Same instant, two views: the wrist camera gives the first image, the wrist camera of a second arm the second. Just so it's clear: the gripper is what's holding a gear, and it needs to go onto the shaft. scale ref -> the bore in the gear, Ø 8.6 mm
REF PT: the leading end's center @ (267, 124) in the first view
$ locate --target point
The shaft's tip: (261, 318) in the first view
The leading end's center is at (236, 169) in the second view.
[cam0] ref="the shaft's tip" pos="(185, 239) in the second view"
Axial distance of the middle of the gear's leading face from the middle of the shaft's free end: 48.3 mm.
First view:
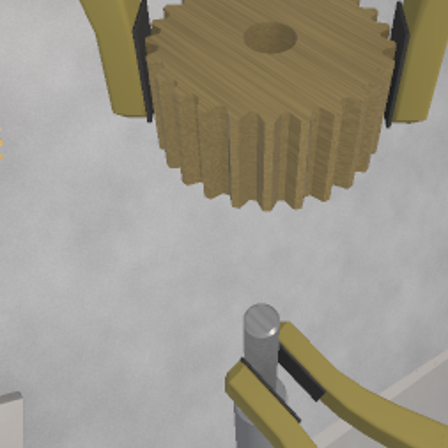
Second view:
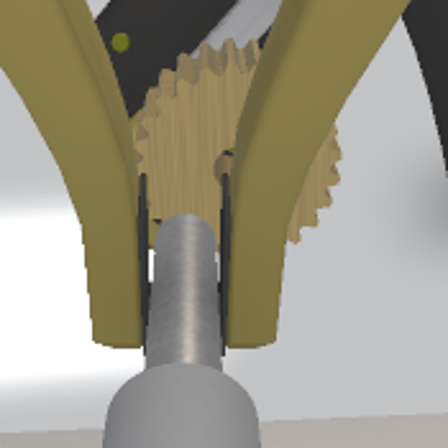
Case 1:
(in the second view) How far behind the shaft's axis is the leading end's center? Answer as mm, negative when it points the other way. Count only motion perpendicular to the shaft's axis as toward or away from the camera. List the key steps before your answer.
The second view: leading end at (236, 169), shaft at (185, 239)
The first view: leading end at (267, 124), shaft at (261, 318)
Let g be the gap along the axis, d the offset away from the second view's camera, and s the offset to the right in the second view
s ≈ 8.6 mm
In the second view it looks 13.4 mm out along the axis: 0.42 g - 0.91 d + 0.08 s = 13.4
In the first view it looks 33.3 mm out along the axis: 0.47 g + 0.64 d + 0.61 s = 33.3
Solving: g = 48.3 mm, d = 8.3 mm
Answer: 8.3
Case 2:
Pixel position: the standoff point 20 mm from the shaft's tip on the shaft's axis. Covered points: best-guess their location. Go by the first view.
(262, 268)
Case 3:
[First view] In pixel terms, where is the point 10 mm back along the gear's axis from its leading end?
(268, 81)
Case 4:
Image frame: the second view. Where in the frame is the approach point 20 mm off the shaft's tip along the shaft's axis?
(186, 186)
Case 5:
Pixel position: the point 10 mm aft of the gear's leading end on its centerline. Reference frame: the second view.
(234, 151)
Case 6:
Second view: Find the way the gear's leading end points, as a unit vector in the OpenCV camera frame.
[-0.01, 0.54, -0.84]
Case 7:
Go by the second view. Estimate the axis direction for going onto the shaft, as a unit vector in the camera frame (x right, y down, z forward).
[-0.01, 0.54, -0.84]
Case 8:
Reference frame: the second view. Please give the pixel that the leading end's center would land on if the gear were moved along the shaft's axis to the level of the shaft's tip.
(250, 289)
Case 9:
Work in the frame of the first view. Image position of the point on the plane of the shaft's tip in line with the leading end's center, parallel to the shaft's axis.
(264, 271)
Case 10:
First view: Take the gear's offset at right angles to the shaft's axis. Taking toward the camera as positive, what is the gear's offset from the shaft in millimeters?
-11.9 mm
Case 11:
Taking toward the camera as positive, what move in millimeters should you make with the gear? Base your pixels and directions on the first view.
11.9 mm
